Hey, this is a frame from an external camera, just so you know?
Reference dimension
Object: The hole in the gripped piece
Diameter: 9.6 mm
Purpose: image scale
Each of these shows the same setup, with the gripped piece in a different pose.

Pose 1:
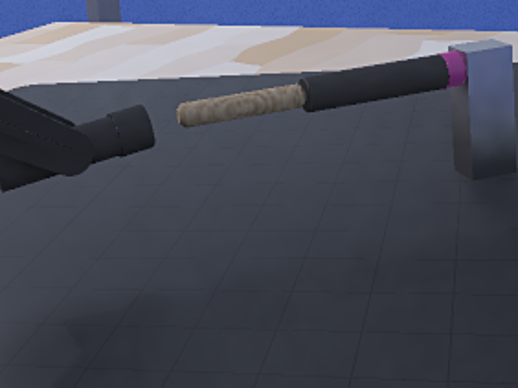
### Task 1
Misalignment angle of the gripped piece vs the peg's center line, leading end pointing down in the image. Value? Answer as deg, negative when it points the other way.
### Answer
-7
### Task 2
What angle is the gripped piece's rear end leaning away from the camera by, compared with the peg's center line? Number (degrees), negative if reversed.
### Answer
-5
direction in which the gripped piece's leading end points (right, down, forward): [0.91, -0.28, 0.29]
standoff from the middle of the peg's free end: 11.9 mm

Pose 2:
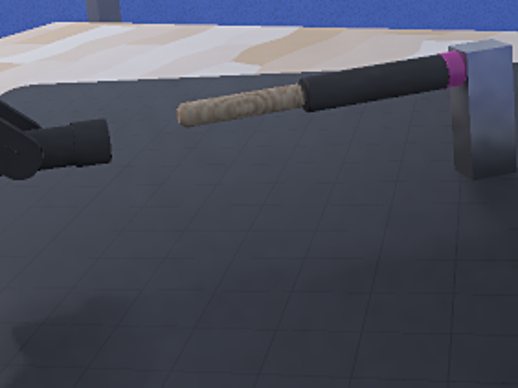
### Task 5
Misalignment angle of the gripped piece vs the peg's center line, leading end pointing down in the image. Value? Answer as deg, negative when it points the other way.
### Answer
2
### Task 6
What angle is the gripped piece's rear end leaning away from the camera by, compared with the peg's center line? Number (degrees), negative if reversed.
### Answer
0
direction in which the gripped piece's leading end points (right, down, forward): [0.97, -0.13, 0.21]
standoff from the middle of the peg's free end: 25.9 mm

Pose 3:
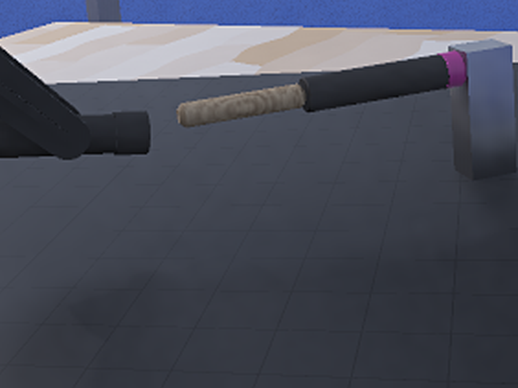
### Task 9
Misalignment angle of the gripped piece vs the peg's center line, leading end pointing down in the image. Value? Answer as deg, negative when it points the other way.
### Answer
8
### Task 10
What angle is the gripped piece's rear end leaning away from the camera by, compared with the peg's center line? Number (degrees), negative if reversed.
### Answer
-2
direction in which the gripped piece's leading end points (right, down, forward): [0.97, -0.03, 0.25]
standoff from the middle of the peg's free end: 10.1 mm

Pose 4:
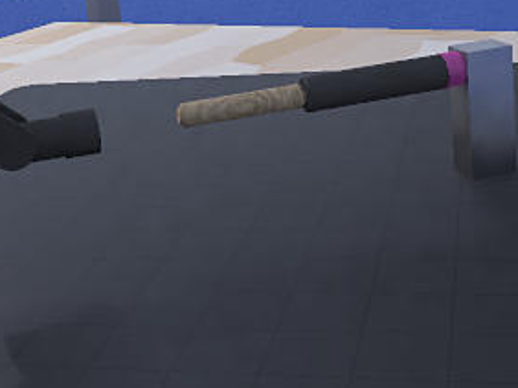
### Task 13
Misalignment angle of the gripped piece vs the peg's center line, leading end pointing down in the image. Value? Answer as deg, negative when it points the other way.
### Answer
0
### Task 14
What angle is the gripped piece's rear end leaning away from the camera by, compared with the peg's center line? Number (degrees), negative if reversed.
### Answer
0
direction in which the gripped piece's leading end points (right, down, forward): [0.96, -0.16, 0.21]
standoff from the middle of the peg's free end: 29.1 mm

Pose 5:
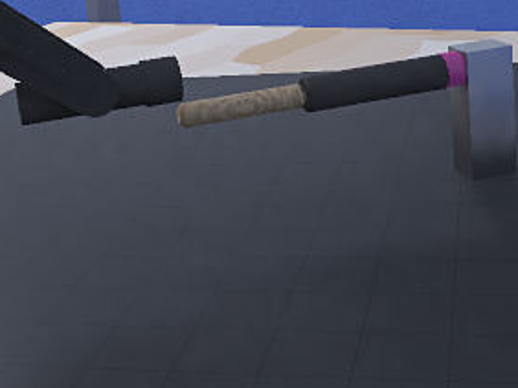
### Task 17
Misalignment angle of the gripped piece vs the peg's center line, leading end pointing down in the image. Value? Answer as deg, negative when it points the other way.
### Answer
0
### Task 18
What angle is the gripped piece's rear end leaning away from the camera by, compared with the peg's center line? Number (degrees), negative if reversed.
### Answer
0
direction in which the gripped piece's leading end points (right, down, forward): [0.96, -0.16, 0.22]
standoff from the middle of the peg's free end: 0.6 mm

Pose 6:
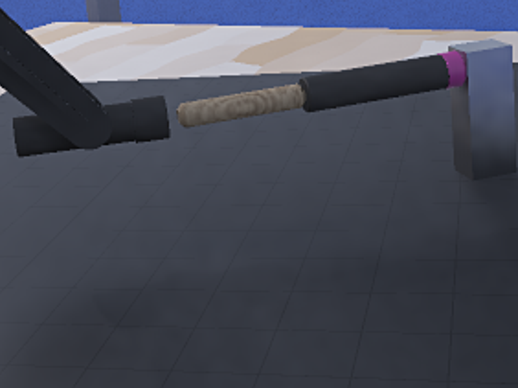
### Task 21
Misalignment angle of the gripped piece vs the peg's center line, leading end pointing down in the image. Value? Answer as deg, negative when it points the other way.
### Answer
2
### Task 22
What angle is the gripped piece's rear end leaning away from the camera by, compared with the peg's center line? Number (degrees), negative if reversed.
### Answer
5
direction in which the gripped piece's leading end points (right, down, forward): [0.98, -0.13, 0.13]
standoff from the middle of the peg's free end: 2.9 mm
